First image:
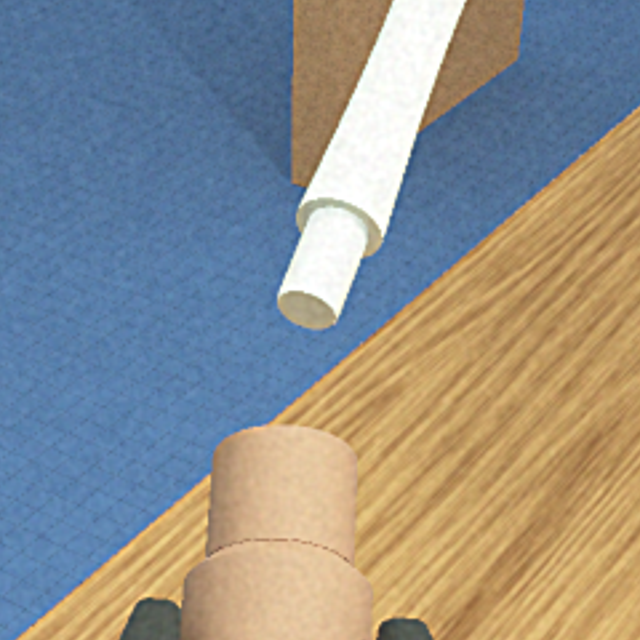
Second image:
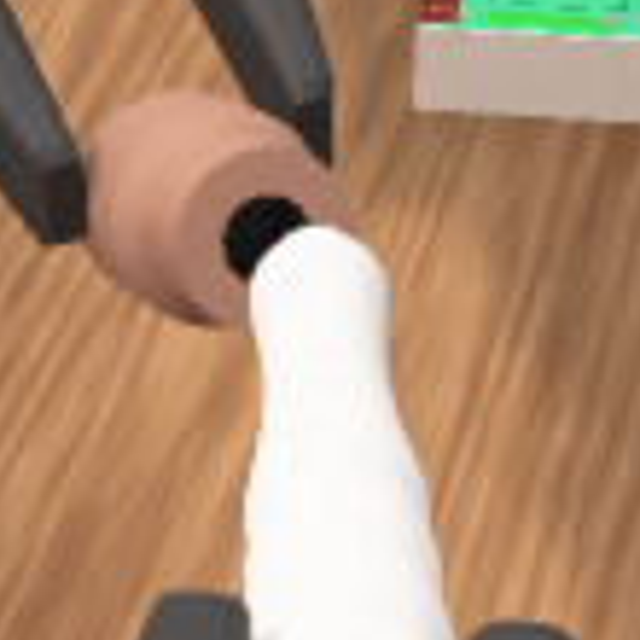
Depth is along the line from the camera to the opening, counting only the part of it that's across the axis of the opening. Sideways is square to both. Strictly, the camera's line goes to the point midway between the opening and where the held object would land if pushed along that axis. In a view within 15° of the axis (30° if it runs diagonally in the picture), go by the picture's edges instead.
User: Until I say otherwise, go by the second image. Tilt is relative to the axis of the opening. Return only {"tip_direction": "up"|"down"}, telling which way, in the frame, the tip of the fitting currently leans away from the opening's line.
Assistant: {"tip_direction": "up"}

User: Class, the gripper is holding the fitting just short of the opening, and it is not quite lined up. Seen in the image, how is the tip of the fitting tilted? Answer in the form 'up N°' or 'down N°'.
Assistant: up 9°

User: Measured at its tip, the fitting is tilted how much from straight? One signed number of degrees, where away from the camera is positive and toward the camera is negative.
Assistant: +13°

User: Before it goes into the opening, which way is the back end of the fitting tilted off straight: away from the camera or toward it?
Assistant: The back end is tilted 13° toward the camera.

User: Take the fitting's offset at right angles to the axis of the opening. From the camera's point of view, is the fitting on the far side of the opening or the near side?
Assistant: The near side
